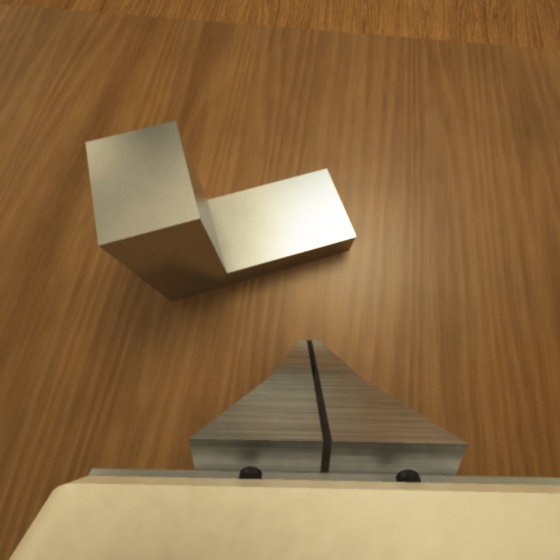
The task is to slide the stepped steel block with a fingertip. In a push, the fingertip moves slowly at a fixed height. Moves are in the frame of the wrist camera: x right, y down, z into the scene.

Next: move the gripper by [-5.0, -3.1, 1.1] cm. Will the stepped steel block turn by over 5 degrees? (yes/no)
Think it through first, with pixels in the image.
The push goes from [308, 344] to [193, 269].
In the image, it goes mostly left.
The center of mass is at [213, 226]. Projected to the push's height, it's at [221, 243].
The push's line passes below the center of mass.
Pushing left, below the center of mass, turns it clockwise.
Answer: yes
